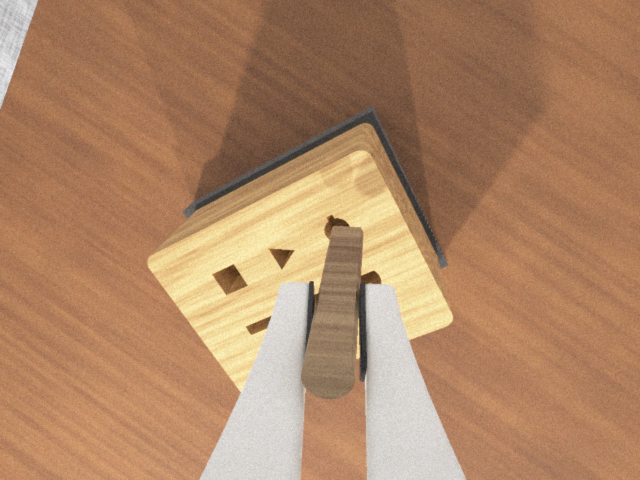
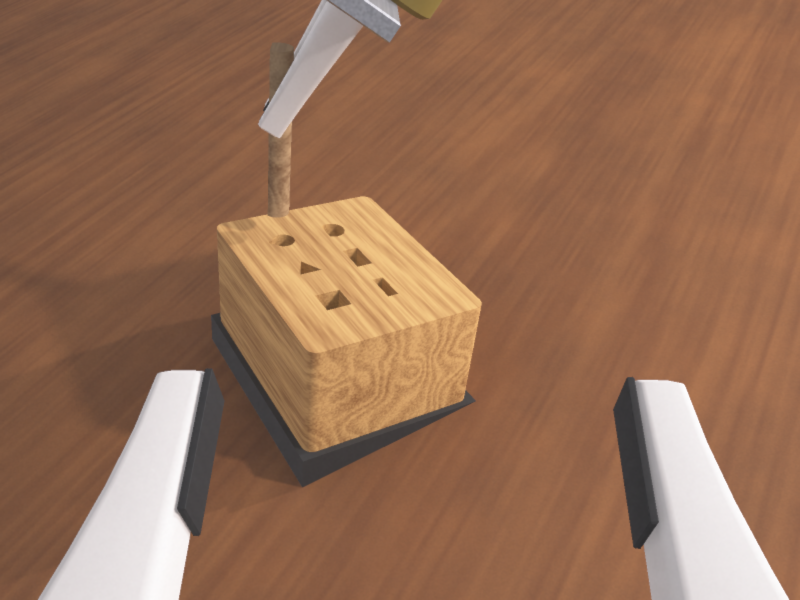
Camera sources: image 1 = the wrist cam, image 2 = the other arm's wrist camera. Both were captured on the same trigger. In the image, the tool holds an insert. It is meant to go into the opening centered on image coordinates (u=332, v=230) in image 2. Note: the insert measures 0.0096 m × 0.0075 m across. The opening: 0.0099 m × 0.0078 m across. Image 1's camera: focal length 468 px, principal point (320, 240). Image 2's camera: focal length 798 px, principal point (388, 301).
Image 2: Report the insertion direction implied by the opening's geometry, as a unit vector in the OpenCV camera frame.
[-0.09, 0.81, 0.58]
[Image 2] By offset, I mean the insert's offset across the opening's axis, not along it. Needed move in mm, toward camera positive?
-5 mm
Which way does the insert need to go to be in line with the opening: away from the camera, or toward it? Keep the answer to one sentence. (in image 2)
It needs to go away from the camera.
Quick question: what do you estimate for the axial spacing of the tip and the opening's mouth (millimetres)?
10 mm
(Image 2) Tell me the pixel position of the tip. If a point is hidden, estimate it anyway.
(276, 211)
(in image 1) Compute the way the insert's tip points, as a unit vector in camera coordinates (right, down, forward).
[0.11, -0.42, 0.90]
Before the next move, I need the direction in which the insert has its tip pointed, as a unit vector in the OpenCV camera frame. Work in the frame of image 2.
[-0.10, 0.82, 0.57]
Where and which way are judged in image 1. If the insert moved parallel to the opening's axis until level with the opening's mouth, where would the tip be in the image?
(349, 221)
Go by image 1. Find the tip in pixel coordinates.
(347, 234)
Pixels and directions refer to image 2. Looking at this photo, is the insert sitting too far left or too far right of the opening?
It's sitting too far left.
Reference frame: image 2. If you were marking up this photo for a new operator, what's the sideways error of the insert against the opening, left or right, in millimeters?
Left, 21 mm
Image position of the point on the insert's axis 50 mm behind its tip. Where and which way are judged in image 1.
(333, 338)
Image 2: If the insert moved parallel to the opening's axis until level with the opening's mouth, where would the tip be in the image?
(276, 234)
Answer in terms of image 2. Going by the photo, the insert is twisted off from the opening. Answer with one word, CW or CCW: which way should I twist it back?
CCW
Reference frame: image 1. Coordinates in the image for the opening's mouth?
(366, 281)
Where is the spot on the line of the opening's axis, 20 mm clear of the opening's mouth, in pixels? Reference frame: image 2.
(334, 184)
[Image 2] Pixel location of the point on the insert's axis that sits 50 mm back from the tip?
(278, 81)
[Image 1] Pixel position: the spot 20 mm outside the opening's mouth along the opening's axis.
(364, 315)
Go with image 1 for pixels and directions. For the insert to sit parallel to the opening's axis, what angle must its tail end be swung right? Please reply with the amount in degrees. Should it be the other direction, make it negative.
-0.5
